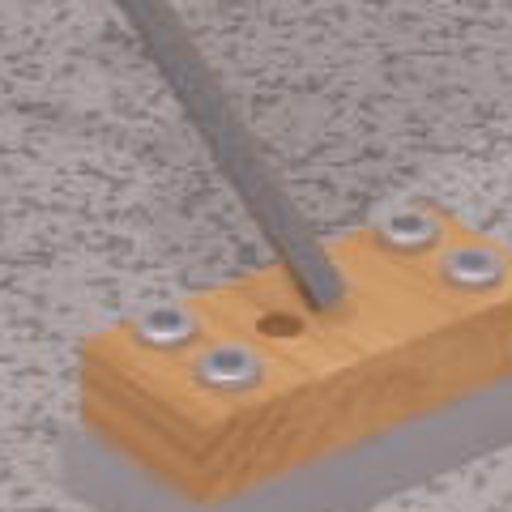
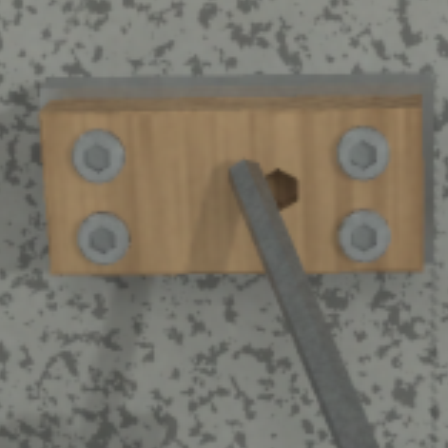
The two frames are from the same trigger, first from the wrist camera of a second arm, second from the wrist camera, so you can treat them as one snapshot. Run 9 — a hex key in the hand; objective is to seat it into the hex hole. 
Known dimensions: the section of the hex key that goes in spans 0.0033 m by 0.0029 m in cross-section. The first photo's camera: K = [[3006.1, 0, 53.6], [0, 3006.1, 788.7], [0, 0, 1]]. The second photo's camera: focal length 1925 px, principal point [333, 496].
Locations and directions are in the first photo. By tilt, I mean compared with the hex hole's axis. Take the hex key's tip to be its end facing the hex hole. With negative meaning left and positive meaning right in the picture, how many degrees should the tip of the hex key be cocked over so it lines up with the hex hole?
-33°
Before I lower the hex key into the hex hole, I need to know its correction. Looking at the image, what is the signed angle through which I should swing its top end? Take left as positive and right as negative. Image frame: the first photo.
-33°
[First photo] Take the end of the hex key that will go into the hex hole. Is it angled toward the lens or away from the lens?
Toward the lens
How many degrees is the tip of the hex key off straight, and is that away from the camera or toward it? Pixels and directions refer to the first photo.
11°, toward the camera
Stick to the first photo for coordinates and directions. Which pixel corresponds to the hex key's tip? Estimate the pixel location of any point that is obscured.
[330, 300]
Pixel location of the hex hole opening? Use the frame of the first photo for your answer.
[280, 325]
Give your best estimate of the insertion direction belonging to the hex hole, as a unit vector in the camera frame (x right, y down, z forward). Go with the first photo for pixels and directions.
[0.03, 0.78, 0.63]
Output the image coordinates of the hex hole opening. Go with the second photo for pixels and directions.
[278, 190]
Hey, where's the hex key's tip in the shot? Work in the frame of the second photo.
[243, 171]
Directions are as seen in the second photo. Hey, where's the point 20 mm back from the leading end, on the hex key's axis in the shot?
[305, 320]
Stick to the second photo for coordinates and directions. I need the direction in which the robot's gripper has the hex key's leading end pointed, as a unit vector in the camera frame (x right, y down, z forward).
[-0.29, -0.74, 0.61]
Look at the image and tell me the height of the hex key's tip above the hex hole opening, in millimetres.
2.1
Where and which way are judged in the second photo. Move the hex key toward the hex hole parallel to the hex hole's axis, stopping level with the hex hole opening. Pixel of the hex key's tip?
[245, 166]
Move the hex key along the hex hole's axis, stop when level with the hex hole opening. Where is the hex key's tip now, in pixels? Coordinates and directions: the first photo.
[329, 325]
